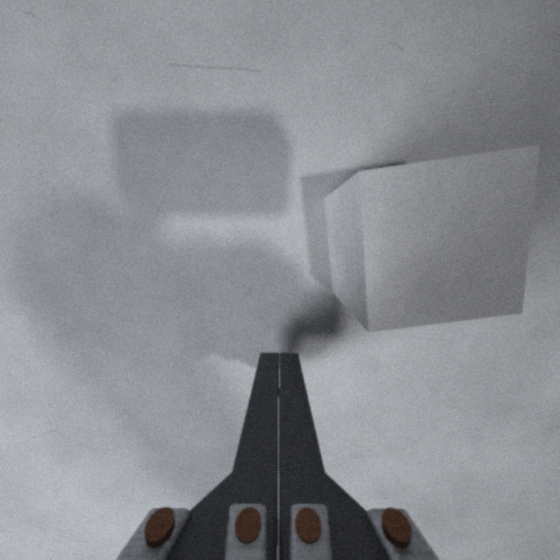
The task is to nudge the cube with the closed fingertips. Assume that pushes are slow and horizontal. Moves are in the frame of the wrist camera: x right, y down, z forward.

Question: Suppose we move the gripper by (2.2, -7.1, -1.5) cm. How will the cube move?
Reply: It slides, and turns clockwise by about 15° (seen from above).
